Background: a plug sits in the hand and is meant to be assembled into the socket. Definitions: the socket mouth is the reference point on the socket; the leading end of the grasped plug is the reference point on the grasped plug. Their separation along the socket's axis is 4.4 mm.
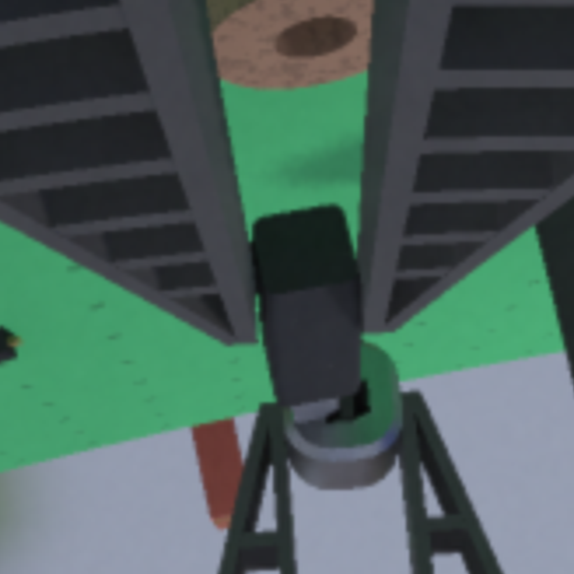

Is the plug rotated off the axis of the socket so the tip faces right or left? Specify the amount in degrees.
0 degrees
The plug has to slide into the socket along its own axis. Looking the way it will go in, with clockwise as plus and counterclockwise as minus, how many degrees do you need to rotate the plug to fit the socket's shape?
+8°
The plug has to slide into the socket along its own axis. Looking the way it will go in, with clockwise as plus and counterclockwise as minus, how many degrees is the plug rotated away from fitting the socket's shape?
-8°
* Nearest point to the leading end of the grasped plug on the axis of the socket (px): (346, 387)
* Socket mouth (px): (346, 398)
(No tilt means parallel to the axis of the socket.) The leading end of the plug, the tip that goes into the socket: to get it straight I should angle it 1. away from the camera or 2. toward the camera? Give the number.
1
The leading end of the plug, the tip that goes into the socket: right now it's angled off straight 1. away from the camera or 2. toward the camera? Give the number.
2
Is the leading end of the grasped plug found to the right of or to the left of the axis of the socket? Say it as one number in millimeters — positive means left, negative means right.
+5.5
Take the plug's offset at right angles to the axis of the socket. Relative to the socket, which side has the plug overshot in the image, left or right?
Left
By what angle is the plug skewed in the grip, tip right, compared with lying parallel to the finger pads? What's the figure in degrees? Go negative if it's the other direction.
-1
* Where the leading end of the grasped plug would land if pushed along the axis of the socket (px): (313, 408)
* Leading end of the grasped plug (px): (312, 397)
